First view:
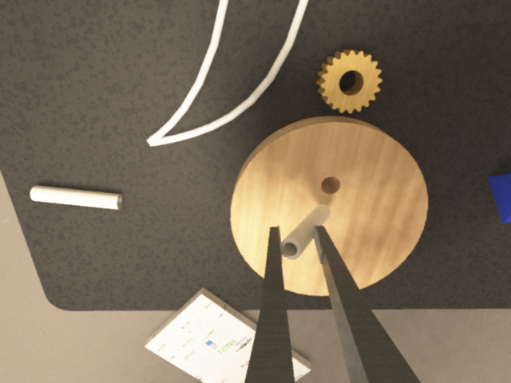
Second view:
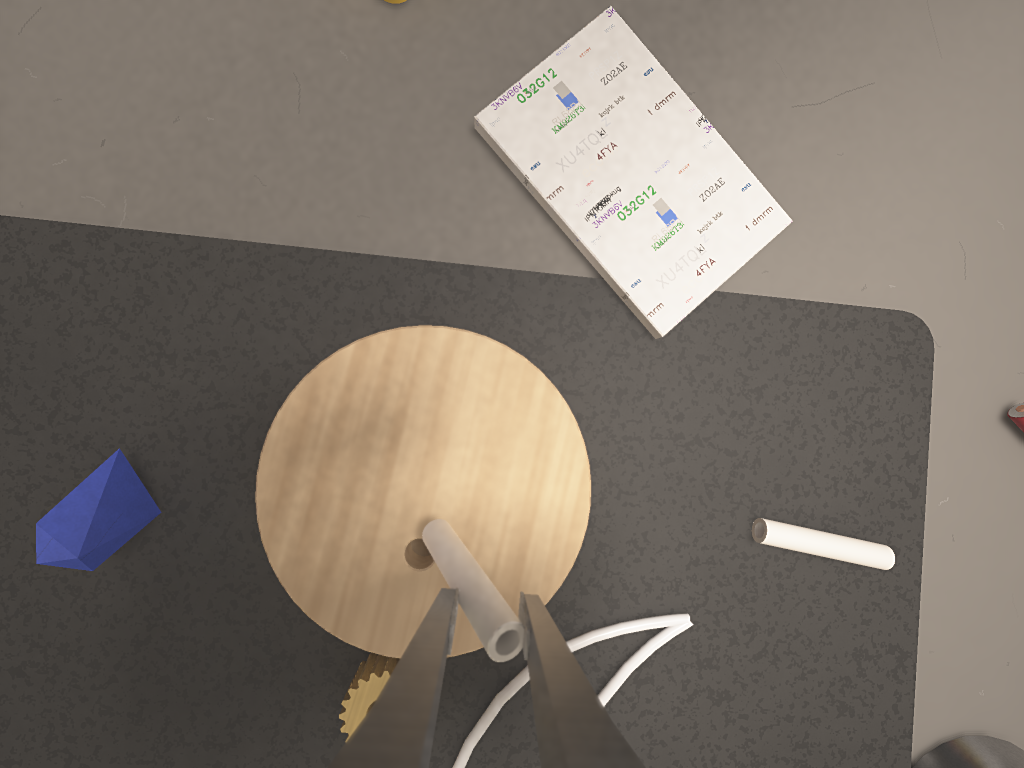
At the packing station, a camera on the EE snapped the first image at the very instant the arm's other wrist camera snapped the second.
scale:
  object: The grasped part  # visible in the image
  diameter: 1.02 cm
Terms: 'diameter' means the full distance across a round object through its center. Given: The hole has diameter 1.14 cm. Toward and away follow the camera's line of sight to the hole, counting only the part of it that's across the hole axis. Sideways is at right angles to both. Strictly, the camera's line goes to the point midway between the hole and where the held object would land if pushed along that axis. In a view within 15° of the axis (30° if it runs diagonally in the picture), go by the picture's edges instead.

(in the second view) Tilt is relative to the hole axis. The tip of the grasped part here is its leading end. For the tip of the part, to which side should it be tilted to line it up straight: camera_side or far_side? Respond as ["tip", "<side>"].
["tip", "far_side"]
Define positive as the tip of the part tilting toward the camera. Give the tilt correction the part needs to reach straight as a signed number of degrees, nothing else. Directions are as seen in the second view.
-3
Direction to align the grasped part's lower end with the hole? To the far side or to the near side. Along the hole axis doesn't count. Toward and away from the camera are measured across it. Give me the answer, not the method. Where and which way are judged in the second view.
far side
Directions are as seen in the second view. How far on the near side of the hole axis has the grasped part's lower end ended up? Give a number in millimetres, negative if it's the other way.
13
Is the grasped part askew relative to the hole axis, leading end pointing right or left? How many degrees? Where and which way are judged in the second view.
left, 25°
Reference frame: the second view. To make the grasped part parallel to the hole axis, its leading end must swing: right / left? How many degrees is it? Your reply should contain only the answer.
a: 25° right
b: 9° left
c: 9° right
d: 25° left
a
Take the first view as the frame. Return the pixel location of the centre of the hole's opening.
[330, 186]
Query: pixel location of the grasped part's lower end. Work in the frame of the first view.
[322, 212]
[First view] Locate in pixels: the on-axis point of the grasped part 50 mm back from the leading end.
[294, 243]
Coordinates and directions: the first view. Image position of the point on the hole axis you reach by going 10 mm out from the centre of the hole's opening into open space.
[333, 192]
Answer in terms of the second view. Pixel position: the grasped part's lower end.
[436, 533]
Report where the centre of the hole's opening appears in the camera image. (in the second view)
[419, 554]
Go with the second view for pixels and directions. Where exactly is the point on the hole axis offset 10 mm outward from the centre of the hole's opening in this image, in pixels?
[415, 564]
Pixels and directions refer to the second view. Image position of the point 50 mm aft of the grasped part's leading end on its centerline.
[496, 625]
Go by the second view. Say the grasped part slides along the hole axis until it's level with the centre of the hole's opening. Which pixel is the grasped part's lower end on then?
[439, 523]
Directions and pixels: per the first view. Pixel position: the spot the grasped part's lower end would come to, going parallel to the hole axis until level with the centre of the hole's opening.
[319, 203]
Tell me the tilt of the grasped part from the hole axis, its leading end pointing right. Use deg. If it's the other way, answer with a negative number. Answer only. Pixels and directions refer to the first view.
18
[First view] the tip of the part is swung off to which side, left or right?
right
